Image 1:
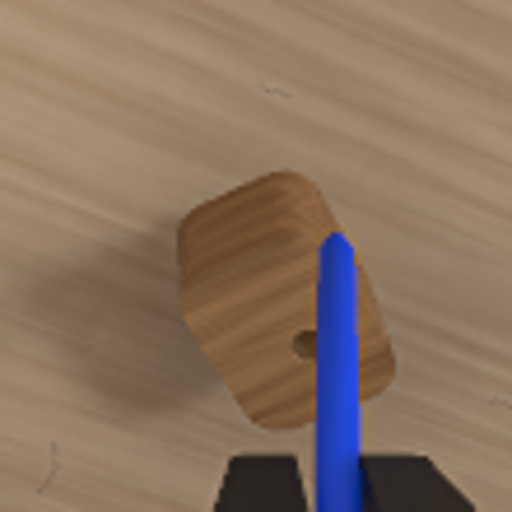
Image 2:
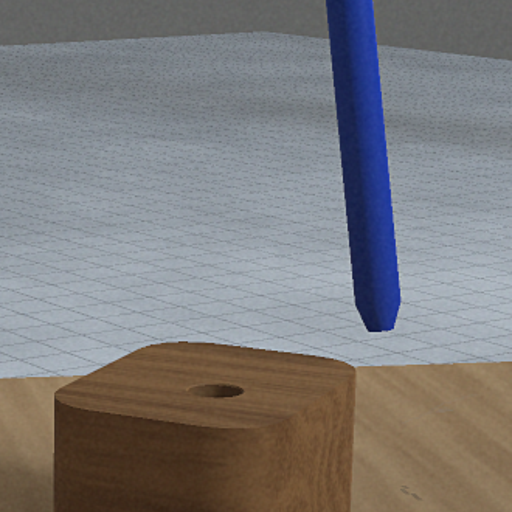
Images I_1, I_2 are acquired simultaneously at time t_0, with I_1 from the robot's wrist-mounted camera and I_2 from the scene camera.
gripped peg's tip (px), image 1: (336, 240)
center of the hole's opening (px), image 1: (310, 346)
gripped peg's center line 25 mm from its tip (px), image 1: (336, 342)
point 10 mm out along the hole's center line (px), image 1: (318, 384)
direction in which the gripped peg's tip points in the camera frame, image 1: [0.16, -0.43, 0.89]
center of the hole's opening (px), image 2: (215, 390)
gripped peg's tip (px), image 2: (380, 329)
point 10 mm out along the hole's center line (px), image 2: (217, 310)
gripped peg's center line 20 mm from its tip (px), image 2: (365, 173)
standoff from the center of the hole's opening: 4.9 mm
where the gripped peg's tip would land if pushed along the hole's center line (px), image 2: (379, 367)
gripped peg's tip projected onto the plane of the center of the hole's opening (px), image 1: (331, 224)

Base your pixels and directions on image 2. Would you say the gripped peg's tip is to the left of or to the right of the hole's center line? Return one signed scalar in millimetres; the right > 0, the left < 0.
20.1

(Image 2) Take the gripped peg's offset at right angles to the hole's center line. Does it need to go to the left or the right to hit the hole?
left

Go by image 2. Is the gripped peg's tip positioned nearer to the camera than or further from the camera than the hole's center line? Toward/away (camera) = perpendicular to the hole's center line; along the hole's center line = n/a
further

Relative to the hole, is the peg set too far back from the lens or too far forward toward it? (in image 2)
Too far back from the lens, 15.2 mm.

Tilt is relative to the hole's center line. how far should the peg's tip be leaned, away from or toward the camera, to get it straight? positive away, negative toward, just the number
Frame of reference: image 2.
+5°

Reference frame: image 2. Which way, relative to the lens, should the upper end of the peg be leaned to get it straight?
Toward the lens

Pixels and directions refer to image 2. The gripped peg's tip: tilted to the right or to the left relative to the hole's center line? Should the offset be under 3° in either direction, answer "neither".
right

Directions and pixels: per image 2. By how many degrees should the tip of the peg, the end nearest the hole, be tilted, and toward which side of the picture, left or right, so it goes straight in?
8° to the left

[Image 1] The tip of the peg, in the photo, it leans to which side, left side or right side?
right

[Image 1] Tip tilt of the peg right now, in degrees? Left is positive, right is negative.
-9°
